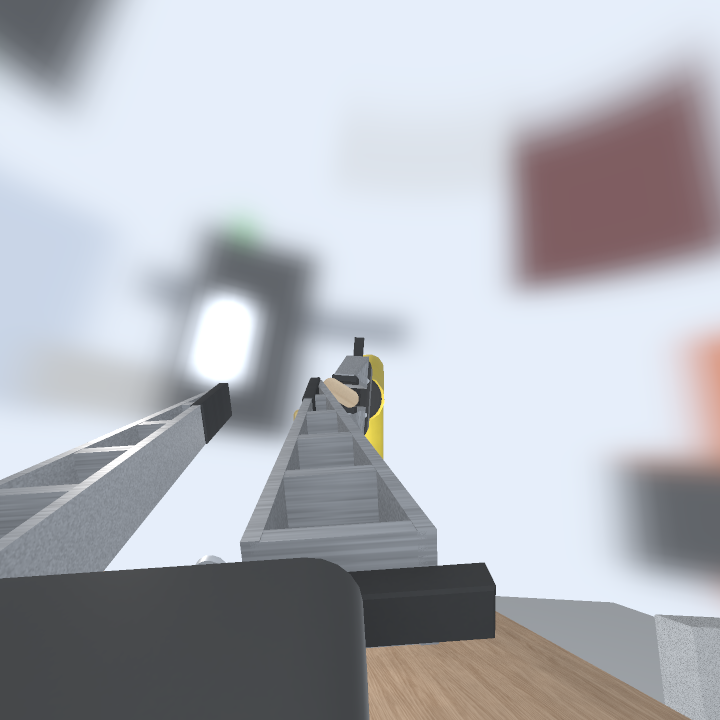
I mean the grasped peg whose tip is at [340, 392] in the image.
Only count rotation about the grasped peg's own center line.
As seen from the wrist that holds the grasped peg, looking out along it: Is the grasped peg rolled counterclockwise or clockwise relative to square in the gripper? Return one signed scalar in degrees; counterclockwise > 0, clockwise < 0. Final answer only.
28
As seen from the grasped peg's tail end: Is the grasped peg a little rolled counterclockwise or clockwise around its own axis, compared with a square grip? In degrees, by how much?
28° counterclockwise
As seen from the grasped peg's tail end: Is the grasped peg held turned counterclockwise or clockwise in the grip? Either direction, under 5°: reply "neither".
Counterclockwise
